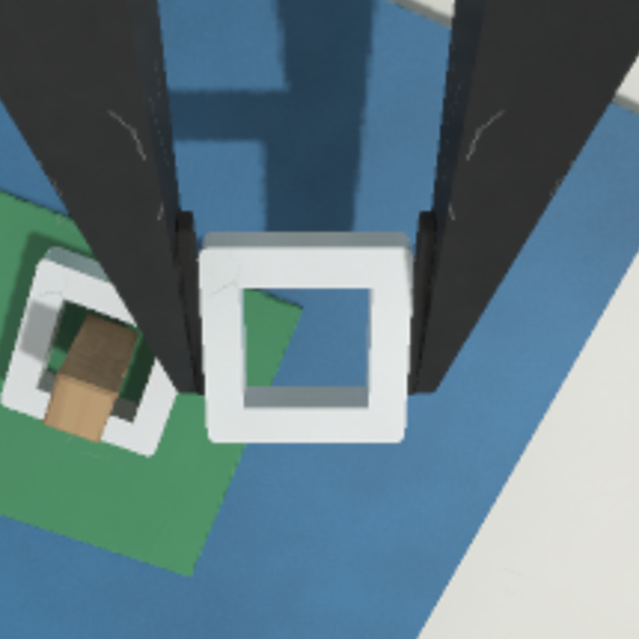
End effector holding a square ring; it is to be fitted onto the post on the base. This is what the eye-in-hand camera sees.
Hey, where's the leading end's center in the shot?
(306, 329)
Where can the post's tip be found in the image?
(78, 410)
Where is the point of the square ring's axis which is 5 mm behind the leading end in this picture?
(306, 340)
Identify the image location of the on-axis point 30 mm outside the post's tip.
(38, 498)
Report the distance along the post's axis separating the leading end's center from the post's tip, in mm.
5.8 mm
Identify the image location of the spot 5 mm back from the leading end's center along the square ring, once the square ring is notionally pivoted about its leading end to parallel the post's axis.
(306, 340)
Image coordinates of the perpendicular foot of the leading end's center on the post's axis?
(71, 425)
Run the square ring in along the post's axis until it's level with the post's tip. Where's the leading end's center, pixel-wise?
(306, 316)
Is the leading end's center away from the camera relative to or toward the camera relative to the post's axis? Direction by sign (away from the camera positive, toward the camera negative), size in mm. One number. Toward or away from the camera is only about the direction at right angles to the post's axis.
-26.6
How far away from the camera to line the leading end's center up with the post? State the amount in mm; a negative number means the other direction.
26.6
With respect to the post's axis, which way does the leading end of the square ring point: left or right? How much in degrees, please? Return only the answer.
0°
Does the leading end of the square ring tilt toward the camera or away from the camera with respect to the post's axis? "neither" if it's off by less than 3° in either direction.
neither
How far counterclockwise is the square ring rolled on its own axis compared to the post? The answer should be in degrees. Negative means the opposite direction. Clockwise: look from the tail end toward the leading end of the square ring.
22
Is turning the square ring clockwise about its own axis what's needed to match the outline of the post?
Yes
